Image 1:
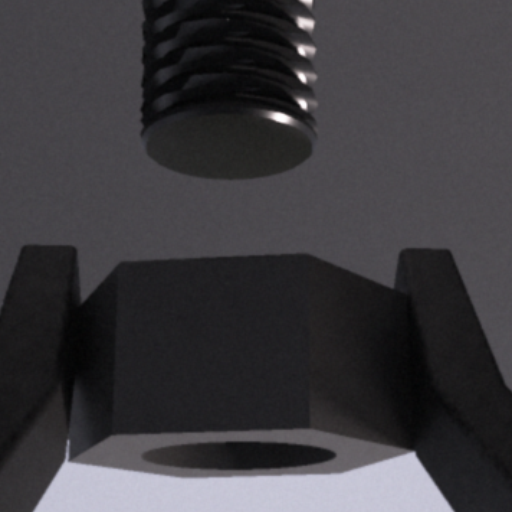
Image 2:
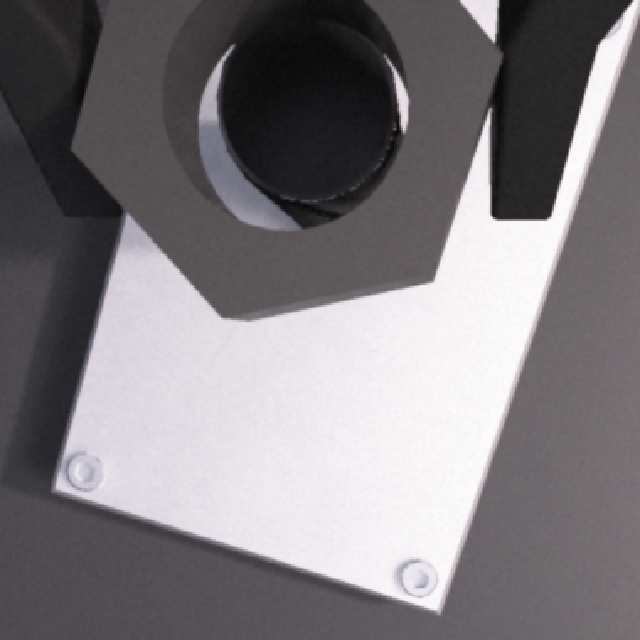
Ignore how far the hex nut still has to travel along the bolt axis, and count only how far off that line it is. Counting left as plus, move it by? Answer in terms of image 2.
1 mm
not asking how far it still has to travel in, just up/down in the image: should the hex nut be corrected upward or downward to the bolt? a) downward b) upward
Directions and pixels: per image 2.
b
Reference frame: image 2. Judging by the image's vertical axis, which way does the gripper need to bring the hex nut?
Up
